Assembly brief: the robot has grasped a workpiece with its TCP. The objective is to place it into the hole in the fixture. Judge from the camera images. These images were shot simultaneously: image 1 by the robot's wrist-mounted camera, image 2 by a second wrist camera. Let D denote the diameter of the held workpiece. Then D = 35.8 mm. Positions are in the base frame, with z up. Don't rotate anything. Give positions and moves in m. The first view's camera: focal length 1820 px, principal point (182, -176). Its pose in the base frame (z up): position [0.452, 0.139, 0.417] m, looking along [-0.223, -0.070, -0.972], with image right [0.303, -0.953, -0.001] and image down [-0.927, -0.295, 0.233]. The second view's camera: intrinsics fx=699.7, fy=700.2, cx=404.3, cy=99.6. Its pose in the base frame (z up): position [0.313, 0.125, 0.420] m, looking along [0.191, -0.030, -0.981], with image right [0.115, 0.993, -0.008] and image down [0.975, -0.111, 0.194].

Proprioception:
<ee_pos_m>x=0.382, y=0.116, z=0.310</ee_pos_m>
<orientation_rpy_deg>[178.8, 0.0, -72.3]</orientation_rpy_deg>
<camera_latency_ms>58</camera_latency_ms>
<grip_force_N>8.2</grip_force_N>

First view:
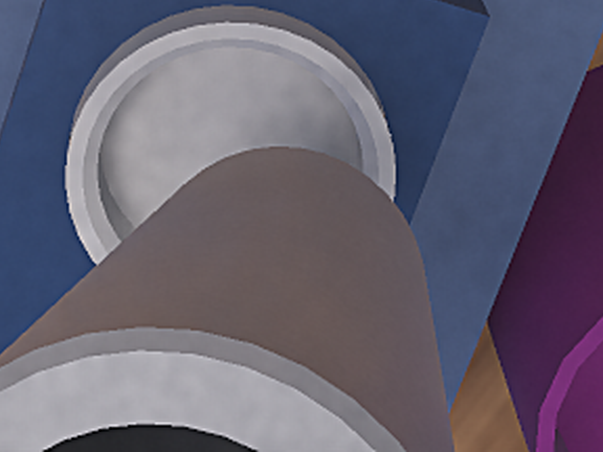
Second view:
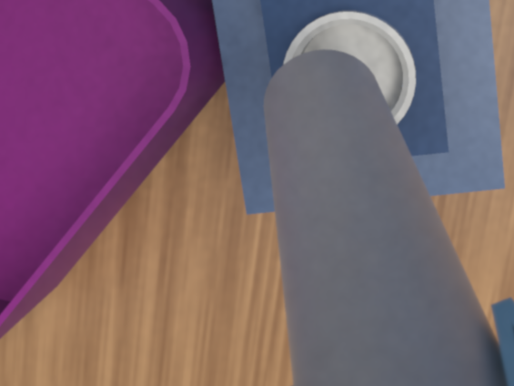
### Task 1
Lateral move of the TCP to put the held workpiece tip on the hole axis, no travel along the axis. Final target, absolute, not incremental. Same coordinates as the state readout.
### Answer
x=0.380, y=0.121, z=0.310
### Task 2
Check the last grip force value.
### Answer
8.2 N
